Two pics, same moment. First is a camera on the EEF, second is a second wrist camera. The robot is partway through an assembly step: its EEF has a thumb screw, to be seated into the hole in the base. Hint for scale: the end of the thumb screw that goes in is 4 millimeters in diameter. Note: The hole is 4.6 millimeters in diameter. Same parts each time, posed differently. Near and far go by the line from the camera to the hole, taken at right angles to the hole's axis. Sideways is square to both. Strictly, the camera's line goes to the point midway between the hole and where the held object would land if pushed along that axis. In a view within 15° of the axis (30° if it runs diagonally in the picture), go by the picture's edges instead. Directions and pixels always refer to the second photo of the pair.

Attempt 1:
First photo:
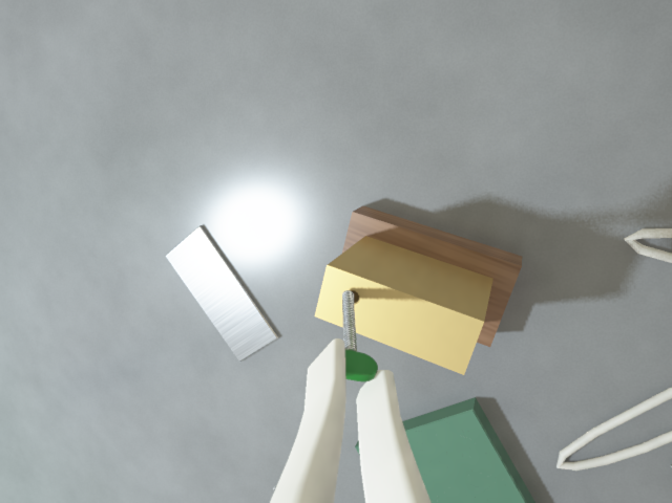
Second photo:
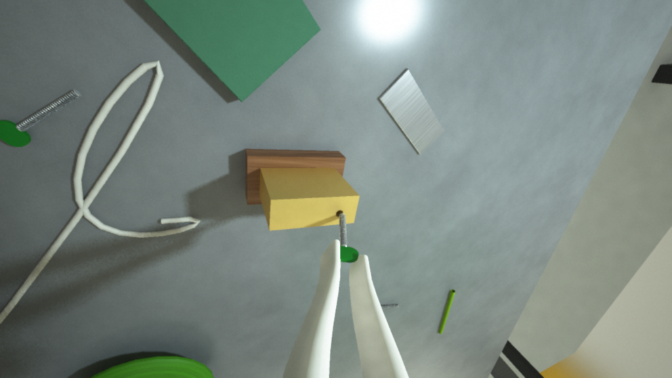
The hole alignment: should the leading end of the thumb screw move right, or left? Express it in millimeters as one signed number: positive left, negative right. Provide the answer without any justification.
1
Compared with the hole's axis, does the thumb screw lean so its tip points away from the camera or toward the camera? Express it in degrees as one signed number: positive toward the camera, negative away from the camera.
-16
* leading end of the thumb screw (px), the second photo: [342, 215]
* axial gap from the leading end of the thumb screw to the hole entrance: 1 mm

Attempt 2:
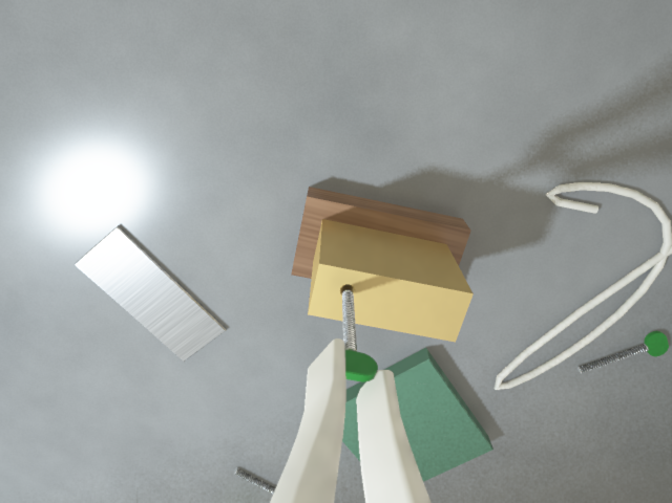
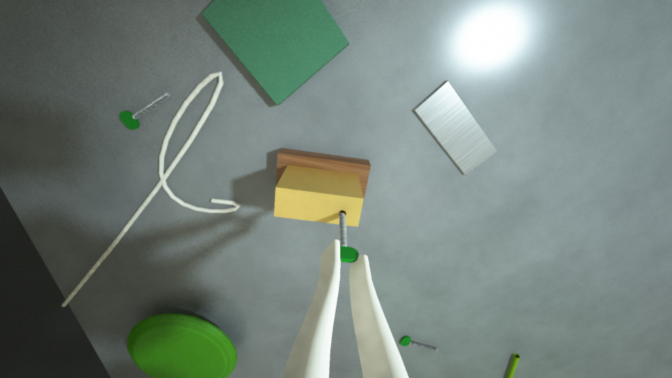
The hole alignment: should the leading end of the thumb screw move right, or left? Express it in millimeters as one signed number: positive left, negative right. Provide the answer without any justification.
0
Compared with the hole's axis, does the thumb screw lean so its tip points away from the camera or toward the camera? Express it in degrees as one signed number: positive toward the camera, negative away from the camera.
0
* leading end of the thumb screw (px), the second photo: [342, 215]
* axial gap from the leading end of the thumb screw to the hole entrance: 3 mm

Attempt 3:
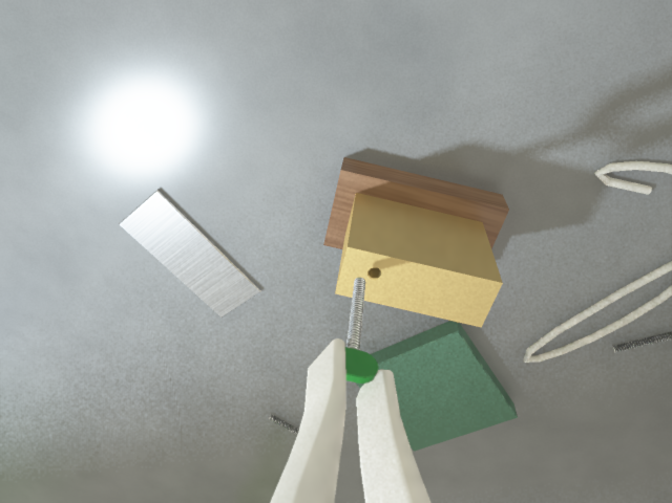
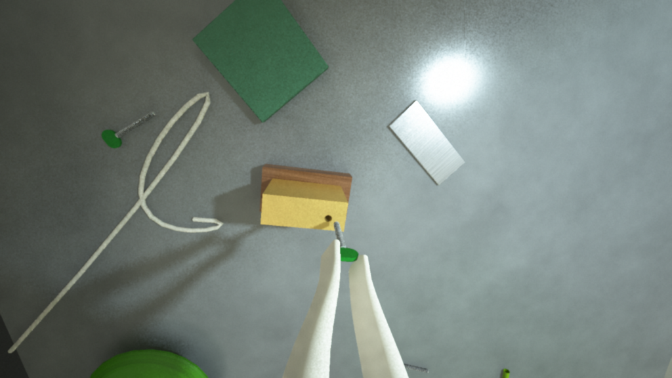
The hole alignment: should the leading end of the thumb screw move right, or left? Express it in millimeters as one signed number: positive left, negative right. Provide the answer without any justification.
5
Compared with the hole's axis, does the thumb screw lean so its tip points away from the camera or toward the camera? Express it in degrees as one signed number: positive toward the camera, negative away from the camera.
0
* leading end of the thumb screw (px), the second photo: [336, 224]
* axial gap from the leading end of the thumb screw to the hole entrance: 7 mm

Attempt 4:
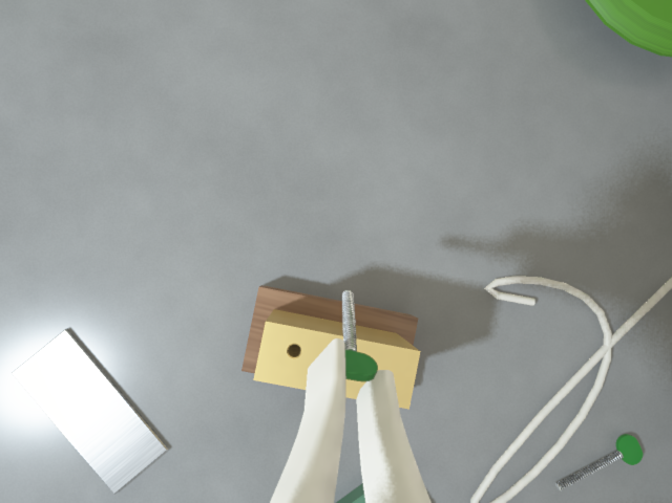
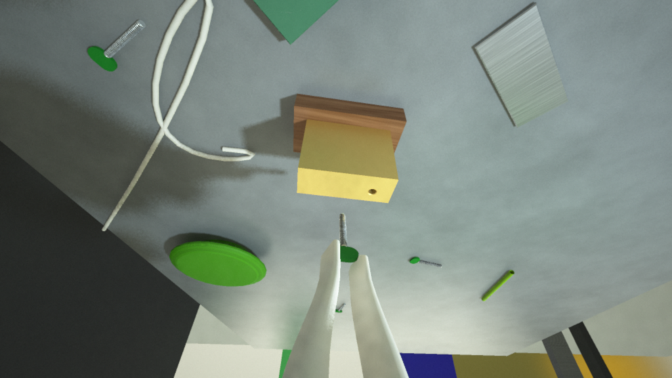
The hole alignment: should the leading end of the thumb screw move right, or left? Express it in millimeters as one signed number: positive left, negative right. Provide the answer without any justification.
-19
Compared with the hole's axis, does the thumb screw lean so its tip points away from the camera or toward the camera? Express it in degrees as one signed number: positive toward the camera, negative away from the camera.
-25
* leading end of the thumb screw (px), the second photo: [342, 215]
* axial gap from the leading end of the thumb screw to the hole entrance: 2 mm

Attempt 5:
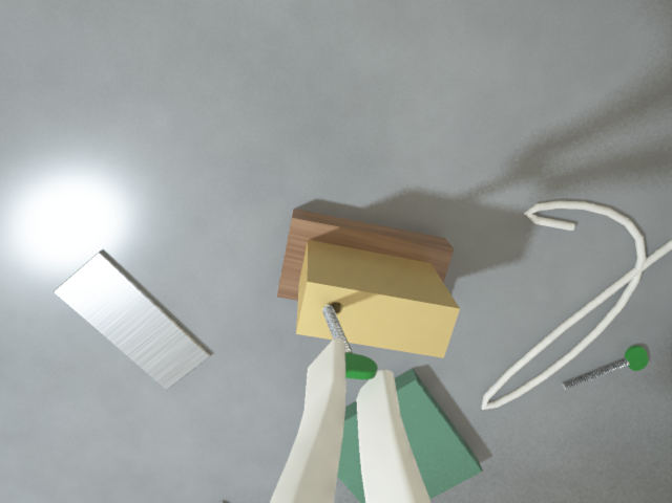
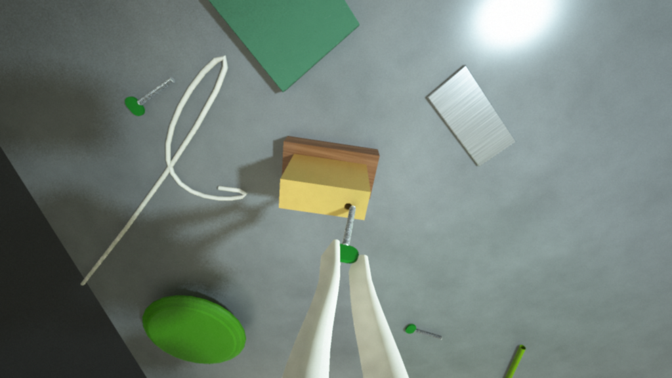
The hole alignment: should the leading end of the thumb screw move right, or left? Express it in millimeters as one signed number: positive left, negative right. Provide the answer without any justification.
3
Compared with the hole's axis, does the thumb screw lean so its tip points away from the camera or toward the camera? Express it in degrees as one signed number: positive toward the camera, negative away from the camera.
4
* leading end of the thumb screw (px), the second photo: [352, 208]
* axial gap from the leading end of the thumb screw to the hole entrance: 1 mm

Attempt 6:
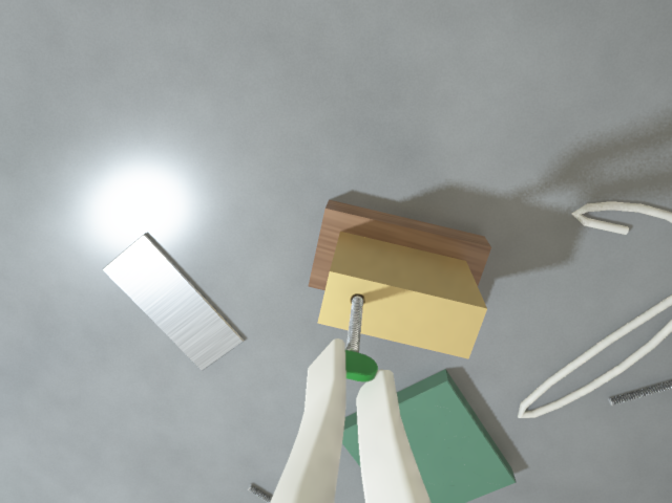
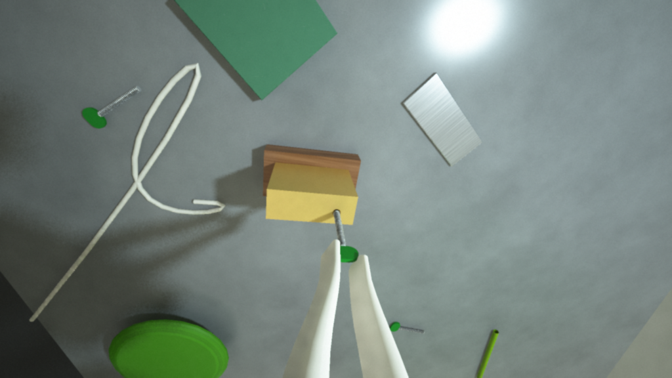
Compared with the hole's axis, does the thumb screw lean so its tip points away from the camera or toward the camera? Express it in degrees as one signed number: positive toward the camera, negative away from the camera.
0
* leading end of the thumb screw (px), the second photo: [336, 213]
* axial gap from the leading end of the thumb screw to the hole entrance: 0 mm
